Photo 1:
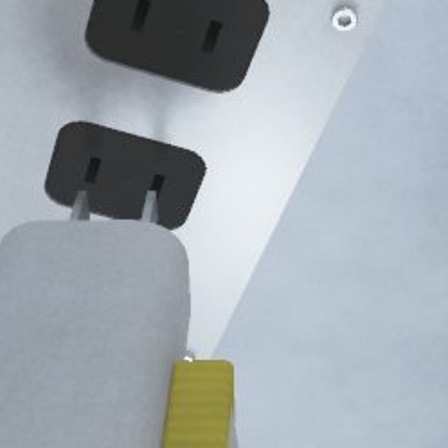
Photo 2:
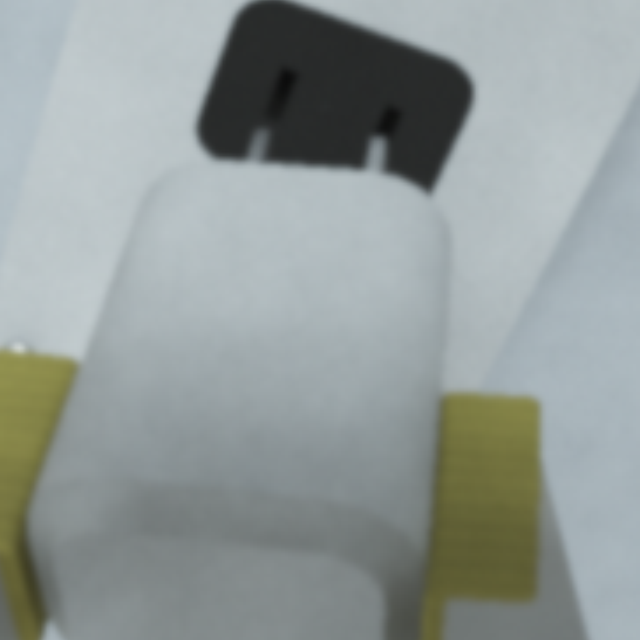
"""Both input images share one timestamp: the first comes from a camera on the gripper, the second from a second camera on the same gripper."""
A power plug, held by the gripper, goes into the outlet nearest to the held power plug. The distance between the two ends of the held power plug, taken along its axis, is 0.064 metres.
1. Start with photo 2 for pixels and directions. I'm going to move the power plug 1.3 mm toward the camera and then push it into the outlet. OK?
No. Tilt the power plug's tail end 6.7 deg toward the camera, pivoting on its tip. Roll it 19.0 deg clockwise, as seen from its tail end. Then make that move, and slide it straight in.
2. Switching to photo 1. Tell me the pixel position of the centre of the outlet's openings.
[124, 178]
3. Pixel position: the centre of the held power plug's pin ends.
[119, 203]
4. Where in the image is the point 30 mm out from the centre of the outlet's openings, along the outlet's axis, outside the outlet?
[90, 306]
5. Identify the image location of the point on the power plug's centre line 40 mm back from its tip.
[69, 381]
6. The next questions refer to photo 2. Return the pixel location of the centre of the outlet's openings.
[332, 113]
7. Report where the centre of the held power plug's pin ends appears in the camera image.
[321, 155]
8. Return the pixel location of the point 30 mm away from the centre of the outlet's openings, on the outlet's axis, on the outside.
[304, 254]
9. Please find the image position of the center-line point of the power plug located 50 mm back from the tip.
[247, 497]
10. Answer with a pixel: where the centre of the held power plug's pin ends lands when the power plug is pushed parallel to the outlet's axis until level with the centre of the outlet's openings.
[327, 122]
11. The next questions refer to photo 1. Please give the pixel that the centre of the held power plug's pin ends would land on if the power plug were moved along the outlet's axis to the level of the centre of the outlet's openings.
[126, 174]
